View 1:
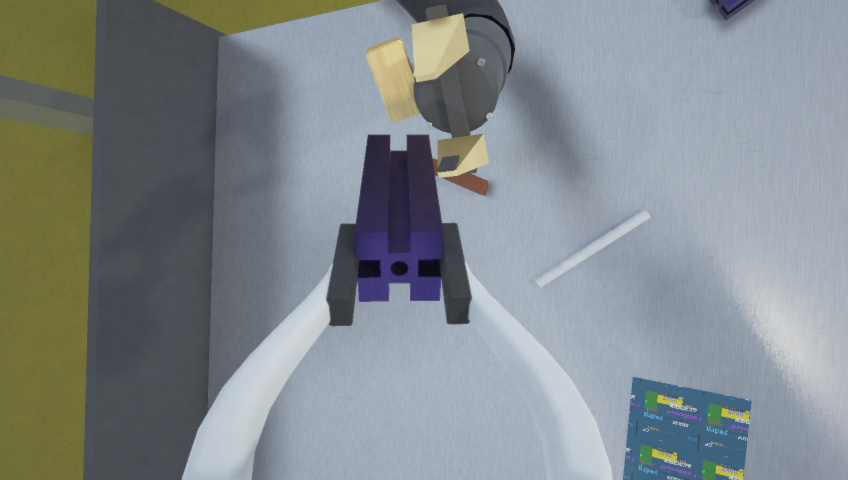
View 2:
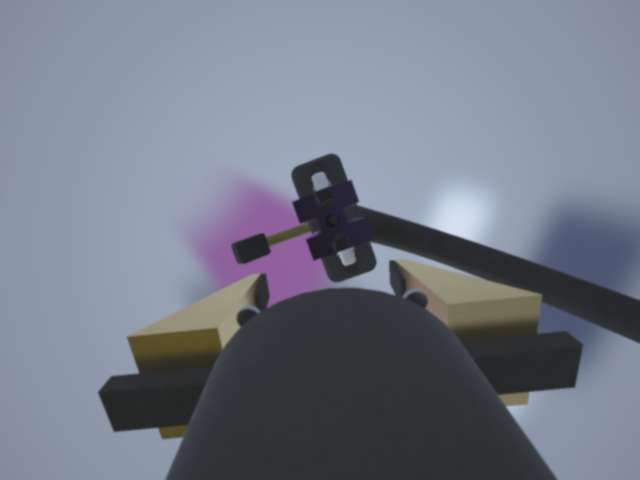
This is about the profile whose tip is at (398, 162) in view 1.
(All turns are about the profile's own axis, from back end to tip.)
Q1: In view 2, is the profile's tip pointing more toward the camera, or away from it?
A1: Toward
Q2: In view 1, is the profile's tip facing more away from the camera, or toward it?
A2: Away
